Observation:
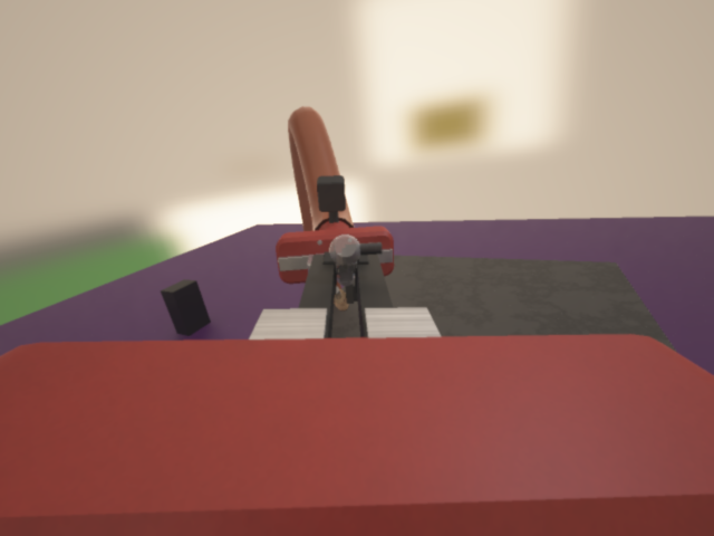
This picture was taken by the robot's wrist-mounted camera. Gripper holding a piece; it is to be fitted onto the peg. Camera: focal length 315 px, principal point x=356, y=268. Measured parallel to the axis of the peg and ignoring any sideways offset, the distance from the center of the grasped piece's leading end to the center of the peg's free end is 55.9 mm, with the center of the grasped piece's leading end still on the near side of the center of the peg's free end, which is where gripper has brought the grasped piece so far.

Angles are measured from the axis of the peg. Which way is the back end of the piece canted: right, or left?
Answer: It's canted right.
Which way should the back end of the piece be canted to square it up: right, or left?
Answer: It should be canted left.
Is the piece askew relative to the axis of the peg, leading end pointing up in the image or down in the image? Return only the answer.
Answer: Down
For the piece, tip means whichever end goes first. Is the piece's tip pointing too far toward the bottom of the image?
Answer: Yes
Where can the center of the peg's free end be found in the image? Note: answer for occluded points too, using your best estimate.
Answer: x=335, y=289
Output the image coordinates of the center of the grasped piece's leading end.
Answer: x=345, y=277
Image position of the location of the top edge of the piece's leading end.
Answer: x=345, y=269
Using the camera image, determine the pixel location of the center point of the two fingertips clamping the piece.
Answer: x=345, y=266
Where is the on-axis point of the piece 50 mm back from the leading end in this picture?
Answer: x=345, y=250
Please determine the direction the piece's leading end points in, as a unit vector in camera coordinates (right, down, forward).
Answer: [-0.03, 0.27, 0.96]
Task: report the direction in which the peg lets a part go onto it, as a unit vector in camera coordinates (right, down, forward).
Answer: [0.01, 0.22, 0.97]
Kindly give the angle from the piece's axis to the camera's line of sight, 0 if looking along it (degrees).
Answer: 14°
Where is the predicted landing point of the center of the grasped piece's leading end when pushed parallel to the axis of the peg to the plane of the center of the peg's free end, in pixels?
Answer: x=348, y=291
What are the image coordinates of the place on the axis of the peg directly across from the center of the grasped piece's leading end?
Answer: x=328, y=275
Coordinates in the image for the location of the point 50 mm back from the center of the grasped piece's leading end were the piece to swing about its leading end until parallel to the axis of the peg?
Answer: x=340, y=255
